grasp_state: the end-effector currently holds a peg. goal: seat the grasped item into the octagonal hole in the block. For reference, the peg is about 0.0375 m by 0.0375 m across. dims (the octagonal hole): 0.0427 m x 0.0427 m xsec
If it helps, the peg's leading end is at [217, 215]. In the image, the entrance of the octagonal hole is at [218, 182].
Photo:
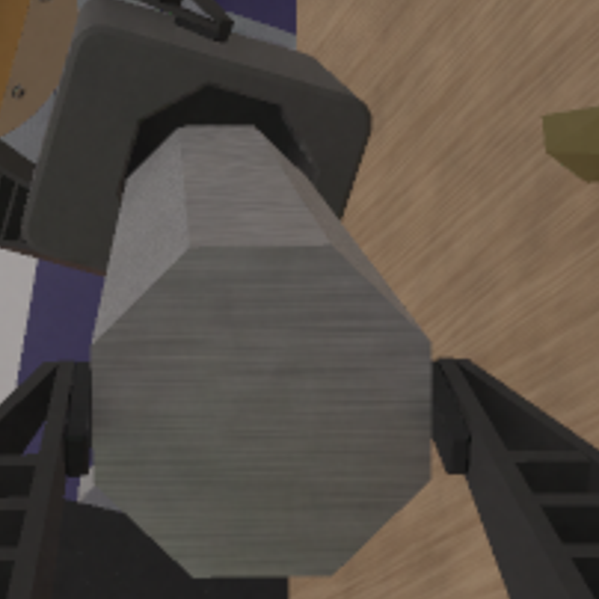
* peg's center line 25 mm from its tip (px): [222, 240]
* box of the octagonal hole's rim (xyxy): [123, 89, 312, 273]
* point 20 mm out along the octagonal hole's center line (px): [226, 205]
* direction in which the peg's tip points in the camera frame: [0.01, -0.08, 1.00]
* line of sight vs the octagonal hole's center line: 15.3°
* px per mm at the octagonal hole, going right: 4.3
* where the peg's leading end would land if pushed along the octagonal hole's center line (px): [205, 178]
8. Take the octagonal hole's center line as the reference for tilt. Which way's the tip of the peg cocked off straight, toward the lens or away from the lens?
Away
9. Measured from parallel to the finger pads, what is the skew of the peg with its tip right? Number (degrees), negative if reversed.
-0.1
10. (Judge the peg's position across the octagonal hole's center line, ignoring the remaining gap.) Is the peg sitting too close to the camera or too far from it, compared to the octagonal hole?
Too close
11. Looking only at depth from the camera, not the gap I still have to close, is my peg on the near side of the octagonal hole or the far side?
It's on the near side.
